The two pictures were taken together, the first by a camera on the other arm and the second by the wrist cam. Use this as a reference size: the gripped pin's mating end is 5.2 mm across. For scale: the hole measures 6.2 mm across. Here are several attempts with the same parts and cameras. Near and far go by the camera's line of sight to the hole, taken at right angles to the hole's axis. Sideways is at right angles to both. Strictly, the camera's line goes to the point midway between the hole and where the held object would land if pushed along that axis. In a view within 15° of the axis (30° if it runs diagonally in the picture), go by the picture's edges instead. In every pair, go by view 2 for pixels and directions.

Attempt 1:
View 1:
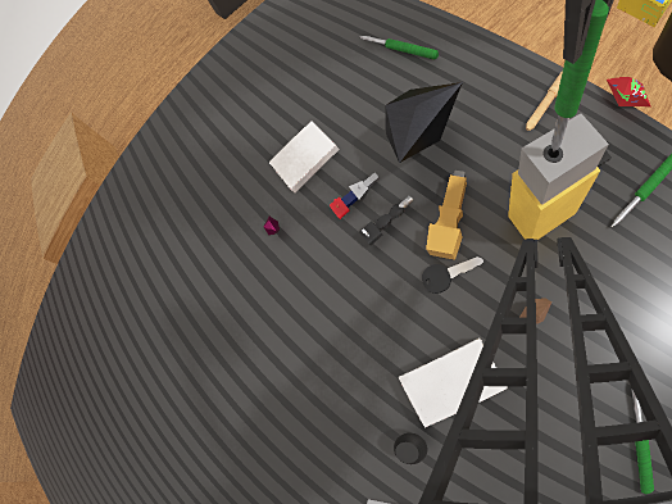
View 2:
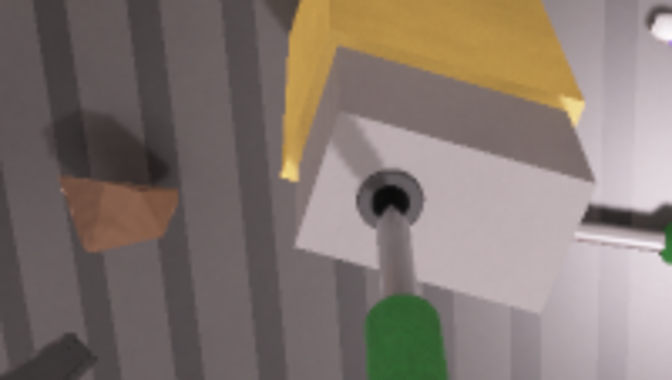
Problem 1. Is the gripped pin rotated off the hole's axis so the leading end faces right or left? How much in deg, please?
0 degrees
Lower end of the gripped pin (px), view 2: [390, 207]
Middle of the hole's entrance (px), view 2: [390, 203]
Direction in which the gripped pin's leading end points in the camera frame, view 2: [0.05, -0.47, 0.88]

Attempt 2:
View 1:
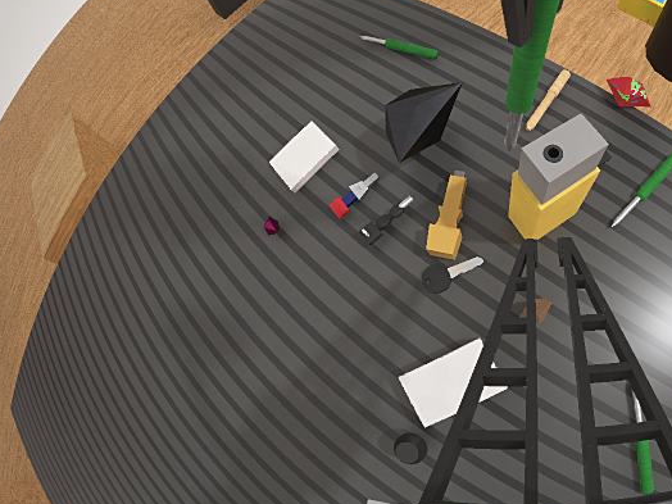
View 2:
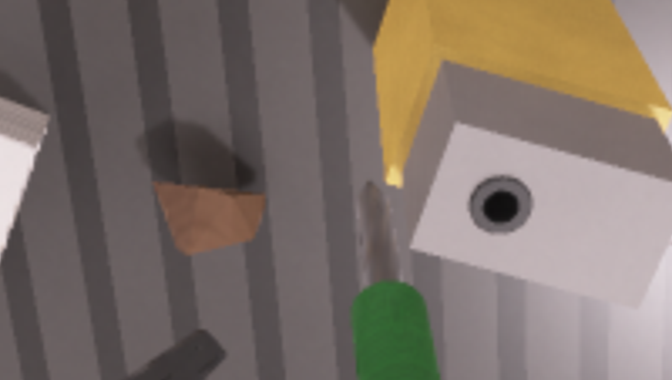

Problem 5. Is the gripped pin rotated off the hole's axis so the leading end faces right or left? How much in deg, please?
2 degrees left
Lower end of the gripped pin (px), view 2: [369, 182]
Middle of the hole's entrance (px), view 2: [501, 207]
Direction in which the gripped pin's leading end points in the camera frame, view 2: [0.01, -0.52, 0.85]

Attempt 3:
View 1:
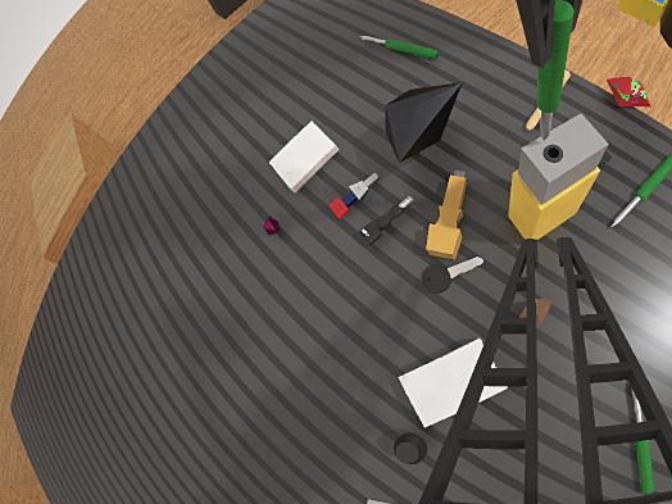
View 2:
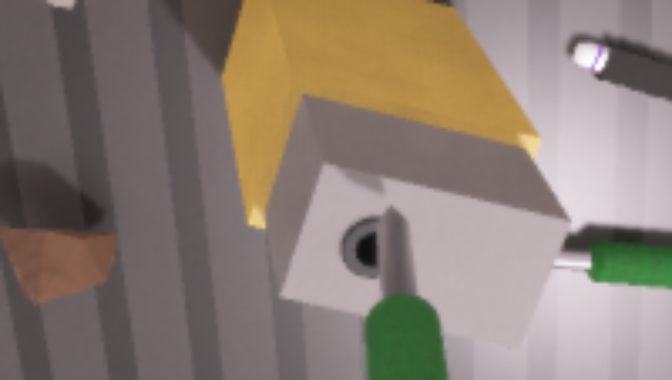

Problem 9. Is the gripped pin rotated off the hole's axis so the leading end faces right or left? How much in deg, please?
6 degrees right
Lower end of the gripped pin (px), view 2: [390, 207]
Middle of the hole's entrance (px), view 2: [374, 250]
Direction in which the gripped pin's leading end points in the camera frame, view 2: [0.05, -0.47, 0.88]

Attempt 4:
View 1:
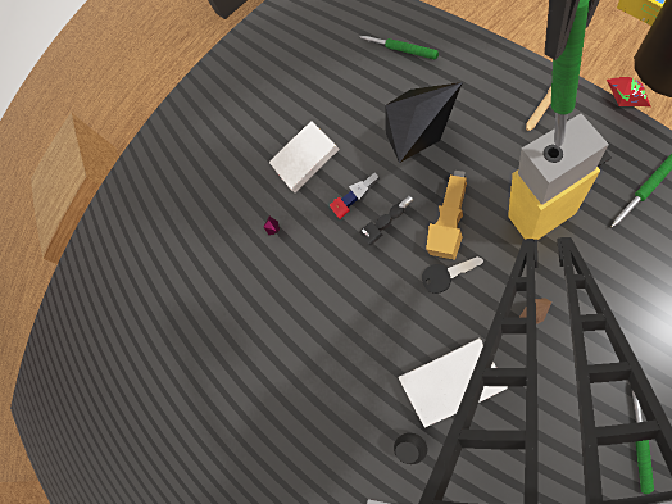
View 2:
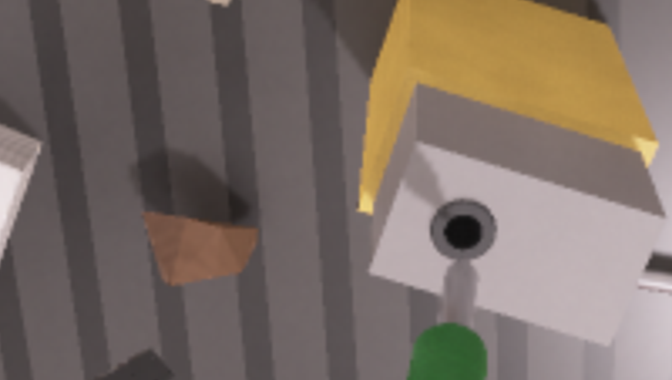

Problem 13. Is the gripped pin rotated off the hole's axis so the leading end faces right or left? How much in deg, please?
4 degrees right
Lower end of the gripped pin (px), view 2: [463, 259]
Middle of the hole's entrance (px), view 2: [463, 232]
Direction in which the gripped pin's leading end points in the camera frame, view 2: [0.19, -0.37, 0.91]

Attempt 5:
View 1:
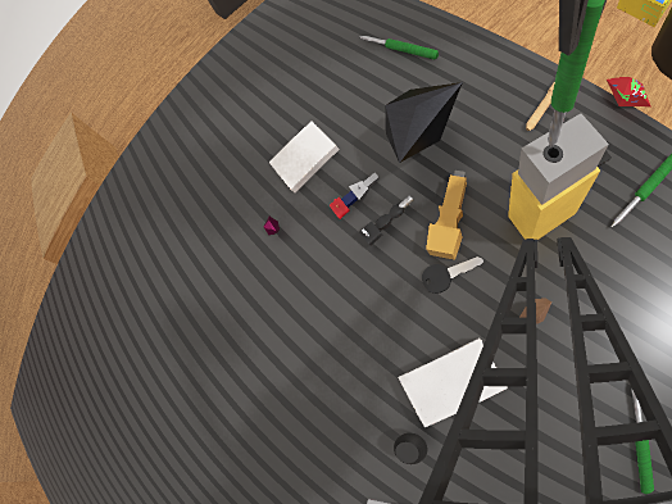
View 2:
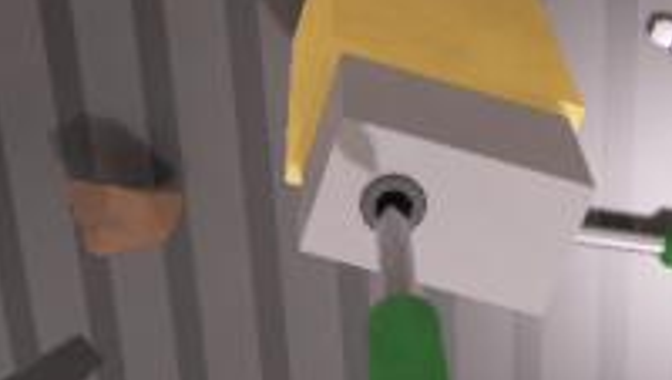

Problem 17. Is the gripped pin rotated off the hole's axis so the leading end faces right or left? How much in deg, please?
0 degrees
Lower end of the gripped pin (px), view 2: [390, 207]
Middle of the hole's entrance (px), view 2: [393, 207]
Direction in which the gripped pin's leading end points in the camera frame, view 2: [0.05, -0.47, 0.88]

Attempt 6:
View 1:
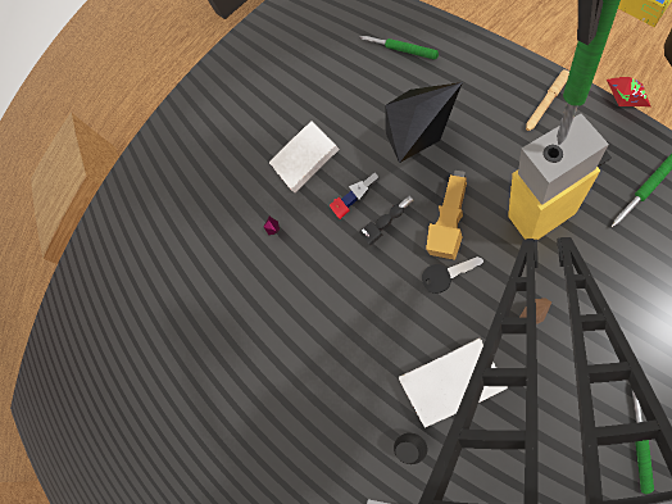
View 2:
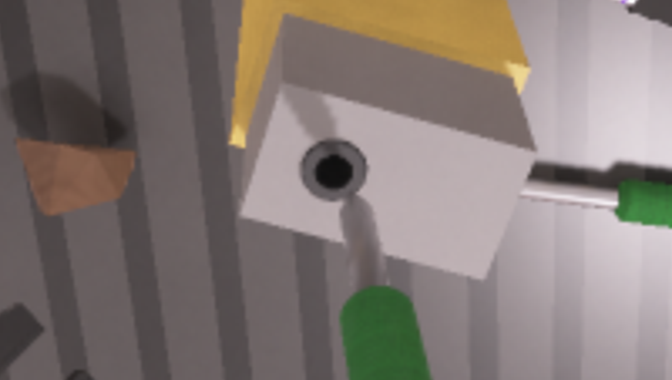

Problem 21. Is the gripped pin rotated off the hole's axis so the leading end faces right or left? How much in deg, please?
3 degrees left
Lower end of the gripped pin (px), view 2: [352, 191]
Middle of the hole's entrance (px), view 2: [333, 172]
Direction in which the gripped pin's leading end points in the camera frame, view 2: [-0.02, -0.50, 0.87]
